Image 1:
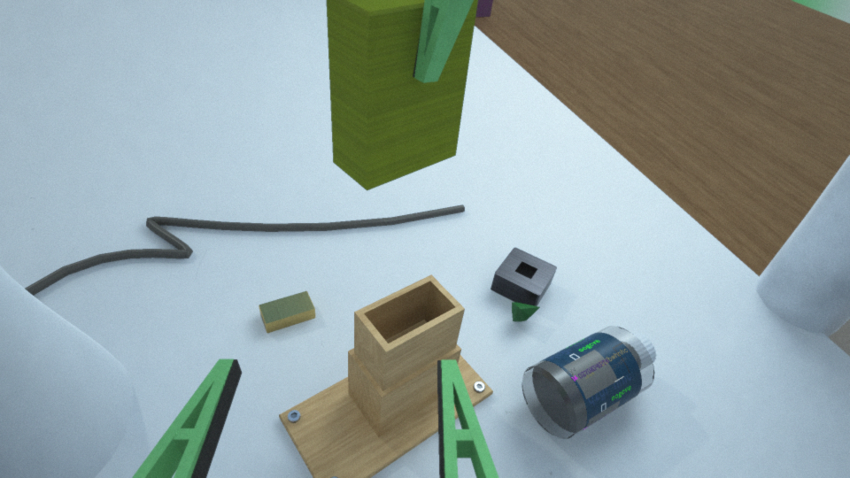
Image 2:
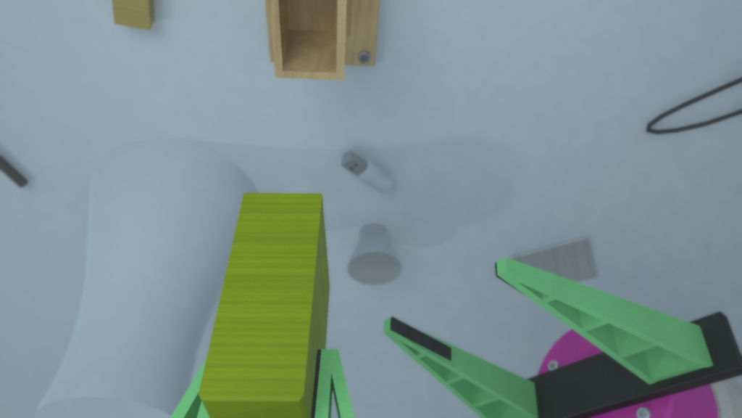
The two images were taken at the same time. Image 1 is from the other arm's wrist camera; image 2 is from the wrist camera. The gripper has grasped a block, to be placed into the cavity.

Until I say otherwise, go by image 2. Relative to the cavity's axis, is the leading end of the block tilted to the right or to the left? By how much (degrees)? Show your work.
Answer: Leading end at x=291, y=241
30 mm back along its center line: x=276, y=352
If it were straight, that would be at x=280, y=352
The difference has a component of 3.8 px to the left
At about 4.9 px/mm, that's 3.8 / 4.9 = 0.8 mm
Its back end leans asin(0.8 / 30) = 2° that way, so its leading end points to the right
Answer: Right, 2 deg
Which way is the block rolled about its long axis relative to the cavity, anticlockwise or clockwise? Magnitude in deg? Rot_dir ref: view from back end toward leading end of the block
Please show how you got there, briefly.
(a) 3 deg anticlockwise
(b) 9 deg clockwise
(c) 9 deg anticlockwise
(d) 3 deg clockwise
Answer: Across its leading end, its midline runs from x=258, y=241 to x=323, y=241
Matched to the cavity, that would run from x=258, y=239 to x=323, y=242
So it's rolled about 3° anticlockwise
Answer: a
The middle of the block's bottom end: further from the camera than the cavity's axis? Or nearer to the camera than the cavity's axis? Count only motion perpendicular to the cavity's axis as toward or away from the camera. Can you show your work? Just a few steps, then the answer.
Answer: Image 2: leading end at x=291, y=241, cavity at x=308, y=24
Image 1: leading end at x=396, y=160, cavity at x=410, y=310
Let g be the gap along the axis, d the offset away from image 2's camera, and s the offset to the right in image 2
s ≈ 1.4 mm
In image 2 it looks 50.2 mm out along the axis: 0.48 g + 0.88 d - 0.01 s = 50.2
In image 1 it looks 44.6 mm out along the axis: 0.64 g - 0.44 d - 0.63 s = 44.6
Solving: g = 80.2 mm, d = 13.3 mm
Answer: Further
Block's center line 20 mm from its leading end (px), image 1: x=399, y=100
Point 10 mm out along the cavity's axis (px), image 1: x=412, y=294
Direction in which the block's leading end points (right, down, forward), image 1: [-0.08, 0.75, 0.65]
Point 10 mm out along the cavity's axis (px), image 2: x=306, y=40
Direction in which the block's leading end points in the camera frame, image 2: [0.00, -0.73, 0.69]
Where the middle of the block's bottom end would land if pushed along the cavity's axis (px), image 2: x=308, y=60
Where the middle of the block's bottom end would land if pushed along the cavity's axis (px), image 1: x=384, y=323
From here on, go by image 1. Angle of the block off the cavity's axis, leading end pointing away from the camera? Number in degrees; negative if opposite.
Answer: -1
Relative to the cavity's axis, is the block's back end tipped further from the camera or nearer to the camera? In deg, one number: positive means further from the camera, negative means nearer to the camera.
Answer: 1
